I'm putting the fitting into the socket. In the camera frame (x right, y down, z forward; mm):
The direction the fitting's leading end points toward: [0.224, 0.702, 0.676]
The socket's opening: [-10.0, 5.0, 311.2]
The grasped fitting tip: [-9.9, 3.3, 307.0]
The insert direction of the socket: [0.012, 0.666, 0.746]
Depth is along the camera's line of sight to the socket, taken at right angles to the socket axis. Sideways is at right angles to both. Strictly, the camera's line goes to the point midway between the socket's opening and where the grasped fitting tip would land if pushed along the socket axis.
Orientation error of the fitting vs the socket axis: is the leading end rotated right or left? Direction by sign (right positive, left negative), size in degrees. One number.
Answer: +12
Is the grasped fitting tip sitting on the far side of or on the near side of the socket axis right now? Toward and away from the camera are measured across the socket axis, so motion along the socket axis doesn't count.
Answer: Near side
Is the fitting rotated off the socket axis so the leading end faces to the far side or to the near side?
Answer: Near side
